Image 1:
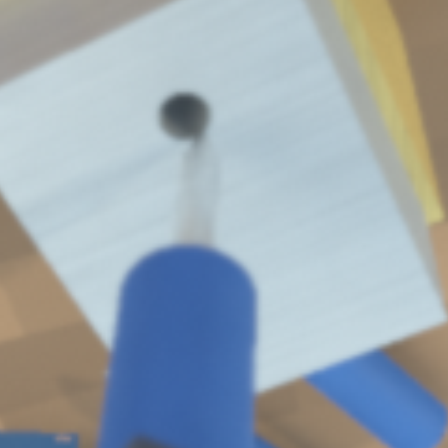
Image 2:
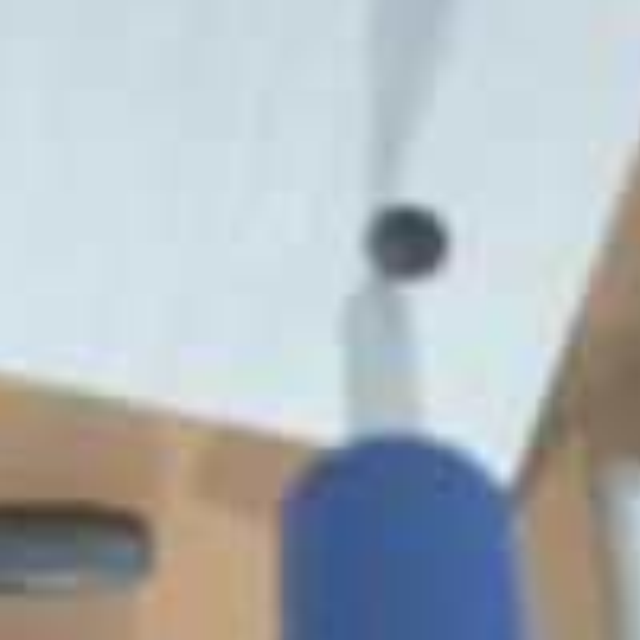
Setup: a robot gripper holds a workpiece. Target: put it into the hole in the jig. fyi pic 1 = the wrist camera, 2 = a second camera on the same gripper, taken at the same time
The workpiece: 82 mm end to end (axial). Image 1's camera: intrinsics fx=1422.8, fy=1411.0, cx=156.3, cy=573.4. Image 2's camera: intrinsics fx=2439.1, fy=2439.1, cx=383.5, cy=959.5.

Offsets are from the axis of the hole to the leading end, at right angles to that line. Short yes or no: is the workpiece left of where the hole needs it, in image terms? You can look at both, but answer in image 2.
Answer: Yes
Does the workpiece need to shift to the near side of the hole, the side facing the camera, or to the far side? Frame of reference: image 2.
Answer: near
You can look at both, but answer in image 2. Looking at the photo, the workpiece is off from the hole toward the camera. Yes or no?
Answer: No
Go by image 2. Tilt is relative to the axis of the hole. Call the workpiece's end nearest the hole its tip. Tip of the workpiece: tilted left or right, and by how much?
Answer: Left by 2°
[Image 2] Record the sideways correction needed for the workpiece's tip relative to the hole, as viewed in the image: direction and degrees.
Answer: Right, 2°
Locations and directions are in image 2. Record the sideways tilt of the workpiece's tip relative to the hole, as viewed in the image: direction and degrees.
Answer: Left, 2°
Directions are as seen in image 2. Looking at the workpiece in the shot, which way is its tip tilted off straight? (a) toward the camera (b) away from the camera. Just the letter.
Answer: b
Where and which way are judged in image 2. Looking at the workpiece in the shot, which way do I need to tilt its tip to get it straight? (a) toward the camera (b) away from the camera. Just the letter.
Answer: a
